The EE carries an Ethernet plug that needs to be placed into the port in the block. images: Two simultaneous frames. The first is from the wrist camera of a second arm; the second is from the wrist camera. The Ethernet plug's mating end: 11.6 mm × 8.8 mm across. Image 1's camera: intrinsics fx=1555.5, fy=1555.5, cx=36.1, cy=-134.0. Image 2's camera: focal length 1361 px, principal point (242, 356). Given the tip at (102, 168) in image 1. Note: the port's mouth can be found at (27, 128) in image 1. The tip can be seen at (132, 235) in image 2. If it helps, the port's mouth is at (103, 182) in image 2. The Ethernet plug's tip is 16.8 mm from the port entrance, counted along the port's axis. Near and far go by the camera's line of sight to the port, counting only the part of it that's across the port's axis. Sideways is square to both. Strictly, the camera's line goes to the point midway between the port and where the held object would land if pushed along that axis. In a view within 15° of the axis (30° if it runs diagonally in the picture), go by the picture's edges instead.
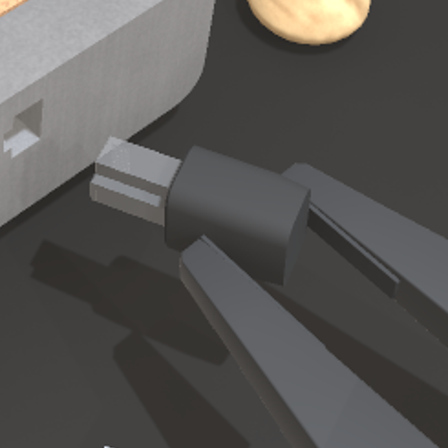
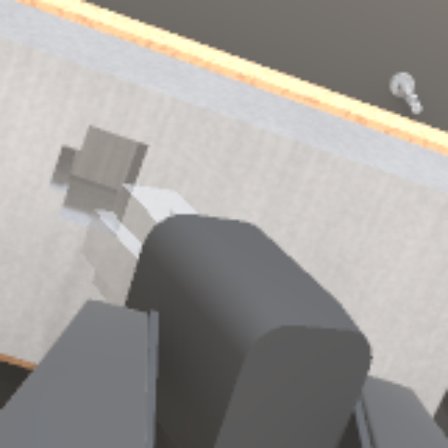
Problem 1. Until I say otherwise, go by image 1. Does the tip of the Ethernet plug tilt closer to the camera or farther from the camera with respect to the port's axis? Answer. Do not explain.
closer
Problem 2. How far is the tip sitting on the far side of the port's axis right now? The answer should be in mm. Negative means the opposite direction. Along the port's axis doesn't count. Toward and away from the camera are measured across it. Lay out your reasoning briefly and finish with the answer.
Image 1: tip at (102, 168), port at (27, 128)
Image 2: tip at (132, 235), port at (103, 182)
Let g be the gap along the axis, d the offset away from image 1's camera, and s the offset downward in image 1
s ≈ -4.1 mm
In image 1 it looks 15.1 mm out along the axis: 0.89 g + 0.46 d = 15.1
In image 2 it looks 5.1 mm out along the axis: 0.36 g + 0.88 d + 0.31 s = 5.1
Solving: g = 16.8 mm, d = 0.4 mm
Answer: 0.4
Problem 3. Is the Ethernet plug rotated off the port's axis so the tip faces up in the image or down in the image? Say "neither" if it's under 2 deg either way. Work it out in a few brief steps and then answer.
Tip at (102, 168)
30 mm back along its center line: (257, 223)
If it were straight, that would be at (219, 277)
The difference has a component of 66.2 px up in the image
At about 5.73 px/mm, that's 66.2 / 5.73 = 11.6 mm
Its tail end leans asin(11.6 / 30) = 23° that way, so its tip points down in the image
Answer: down
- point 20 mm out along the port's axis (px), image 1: (98, 195)
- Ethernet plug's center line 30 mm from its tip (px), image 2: (254, 371)
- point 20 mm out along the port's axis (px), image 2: (92, 250)
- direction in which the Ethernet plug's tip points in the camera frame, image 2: [-0.43, -0.48, 0.77]
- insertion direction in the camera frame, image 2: [-0.04, -0.47, 0.88]
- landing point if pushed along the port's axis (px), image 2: (137, 179)
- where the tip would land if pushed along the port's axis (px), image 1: (42, 112)
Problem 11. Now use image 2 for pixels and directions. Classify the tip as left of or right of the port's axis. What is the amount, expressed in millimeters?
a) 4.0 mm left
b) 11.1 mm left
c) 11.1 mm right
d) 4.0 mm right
d
